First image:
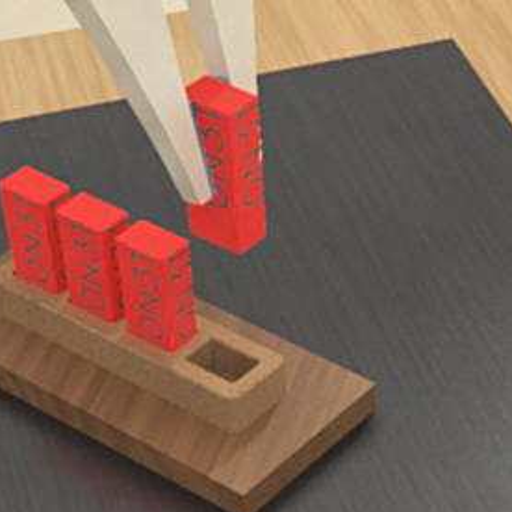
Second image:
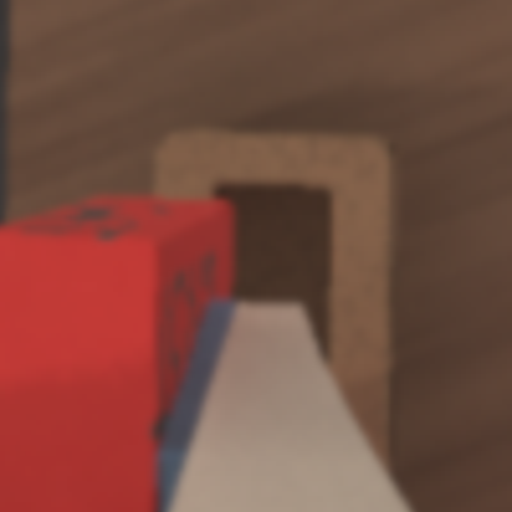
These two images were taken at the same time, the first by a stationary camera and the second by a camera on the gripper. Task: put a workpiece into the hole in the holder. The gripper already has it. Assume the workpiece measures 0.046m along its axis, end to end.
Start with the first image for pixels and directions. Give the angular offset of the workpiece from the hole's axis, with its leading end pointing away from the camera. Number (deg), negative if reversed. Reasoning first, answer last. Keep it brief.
Leading end at x=228, y=233
30 mm back along its center line: x=221, y=145
If it were straight, that would be at x=221, y=145
The difference has a component of 0.0 px toward the camera
At about 1.9 px/mm, that's 0.0 / 1.9 = 0.0 mm
Its rear end leans asin(0.0 / 30) = 0° that way
So: 0
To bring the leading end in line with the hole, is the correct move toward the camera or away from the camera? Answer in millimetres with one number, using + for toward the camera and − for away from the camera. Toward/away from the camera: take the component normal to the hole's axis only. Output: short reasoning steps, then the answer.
Leading end at x=228, y=233, hole at x=221, y=359
Gap along the axis ≈ 44.1 mm
Pushed straight in, it lands at x=237, y=350
Its miss has a component of 7.7 px away from the camera
Scale that way ≈ 1.97 px/mm
Offset = 7.7 / 1.97 = 3.9 mm
So: +3.9
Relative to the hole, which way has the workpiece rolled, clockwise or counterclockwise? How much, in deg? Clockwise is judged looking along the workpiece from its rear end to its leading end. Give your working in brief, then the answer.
Across its leading end, its midline runs from x=202, y=222 to x=253, y=245
Matched to the hole, that would run from x=202, y=222 to x=253, y=245
So it's rolled about 0°
So: 0°
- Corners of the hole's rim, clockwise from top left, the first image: x=183, y=358, x=211, y=336, x=260, y=361, x=233, y=382
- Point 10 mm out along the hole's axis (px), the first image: x=219, y=334
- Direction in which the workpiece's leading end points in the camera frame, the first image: [0.03, 0.67, 0.74]
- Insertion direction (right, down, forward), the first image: [0.03, 0.67, 0.74]
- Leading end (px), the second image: x=160, y=310
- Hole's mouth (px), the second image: x=271, y=277
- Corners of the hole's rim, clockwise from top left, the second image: x=214, y=183, x=333, y=186, x=329, y=371, x=210, y=367
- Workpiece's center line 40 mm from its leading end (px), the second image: x=78, y=373
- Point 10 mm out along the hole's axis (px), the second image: x=264, y=286
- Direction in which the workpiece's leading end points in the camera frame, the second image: [0.04, -0.03, 1.00]
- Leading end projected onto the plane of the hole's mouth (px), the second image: x=215, y=267
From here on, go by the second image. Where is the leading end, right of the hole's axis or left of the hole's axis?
Left
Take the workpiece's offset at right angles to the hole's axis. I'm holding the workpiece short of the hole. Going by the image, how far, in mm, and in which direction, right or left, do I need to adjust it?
6.3 mm, right
